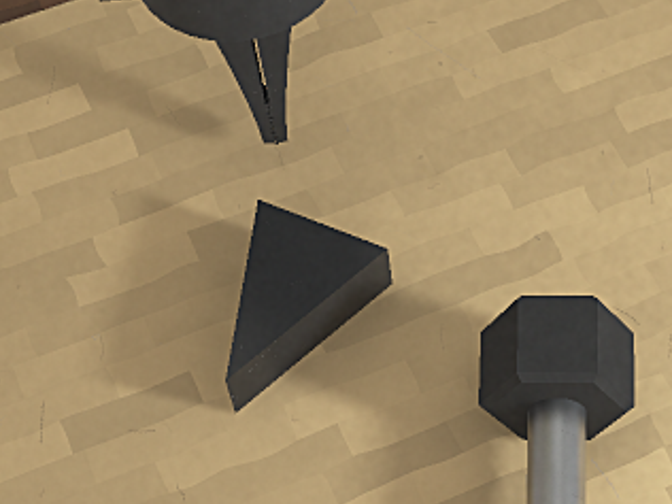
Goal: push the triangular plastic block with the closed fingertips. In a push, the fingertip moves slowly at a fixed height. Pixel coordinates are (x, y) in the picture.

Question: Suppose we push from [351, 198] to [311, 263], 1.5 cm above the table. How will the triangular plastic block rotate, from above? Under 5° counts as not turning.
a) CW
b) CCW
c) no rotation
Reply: c
